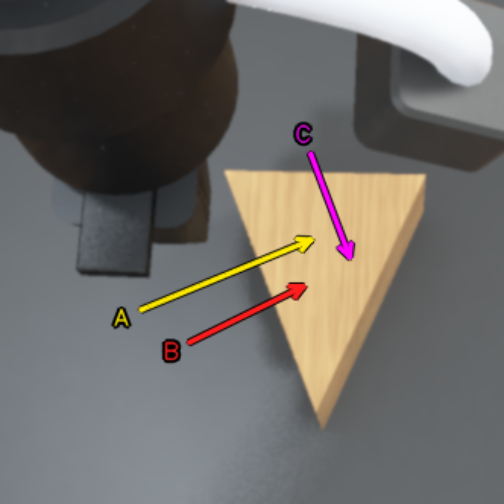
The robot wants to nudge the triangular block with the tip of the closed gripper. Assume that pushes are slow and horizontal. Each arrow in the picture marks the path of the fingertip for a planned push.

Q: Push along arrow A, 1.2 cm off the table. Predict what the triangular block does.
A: It slides, and turns clockwise by about 25° (seen from above).
